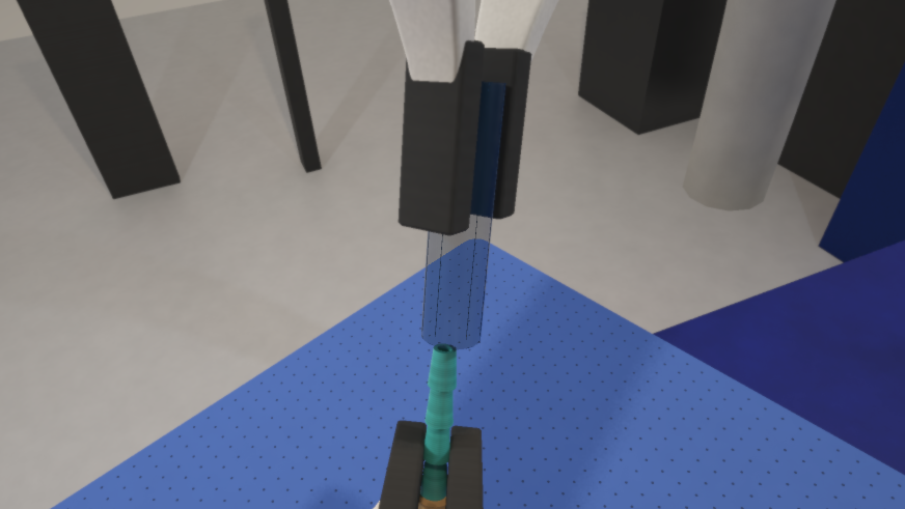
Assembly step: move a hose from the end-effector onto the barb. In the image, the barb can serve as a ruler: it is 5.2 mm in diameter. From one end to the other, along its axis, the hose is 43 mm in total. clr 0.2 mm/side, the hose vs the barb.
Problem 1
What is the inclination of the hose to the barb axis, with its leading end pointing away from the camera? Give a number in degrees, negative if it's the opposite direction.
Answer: 0.0
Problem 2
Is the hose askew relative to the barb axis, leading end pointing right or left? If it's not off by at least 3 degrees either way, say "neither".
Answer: neither
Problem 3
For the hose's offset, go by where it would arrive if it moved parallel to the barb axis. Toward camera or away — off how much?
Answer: 0.8 mm away from the camera.
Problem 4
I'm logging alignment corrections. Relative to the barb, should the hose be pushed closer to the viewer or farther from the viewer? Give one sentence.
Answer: It should be pushed closer to the viewer.
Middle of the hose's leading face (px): x=450, y=337
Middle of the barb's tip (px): x=444, y=348
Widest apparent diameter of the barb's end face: 23 px
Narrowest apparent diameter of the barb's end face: 10 px
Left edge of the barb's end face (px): x=433, y=347
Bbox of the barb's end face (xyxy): [433, 343, 456, 353]
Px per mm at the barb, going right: 5.7
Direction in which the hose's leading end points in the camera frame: [-0.06, 0.95, 0.31]
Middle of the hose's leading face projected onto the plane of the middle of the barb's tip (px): x=449, y=346
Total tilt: 0.0 degrees
